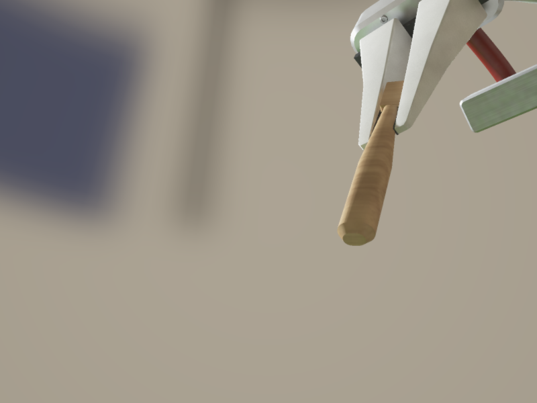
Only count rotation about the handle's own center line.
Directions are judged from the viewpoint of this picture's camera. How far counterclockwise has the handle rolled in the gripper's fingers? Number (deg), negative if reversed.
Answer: -26

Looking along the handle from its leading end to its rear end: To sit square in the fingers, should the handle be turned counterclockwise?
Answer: Yes

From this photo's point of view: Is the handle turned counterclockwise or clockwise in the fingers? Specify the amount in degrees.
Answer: Clockwise, 26°

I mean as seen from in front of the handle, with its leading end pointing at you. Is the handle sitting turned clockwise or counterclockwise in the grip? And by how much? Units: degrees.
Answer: Clockwise, 26°
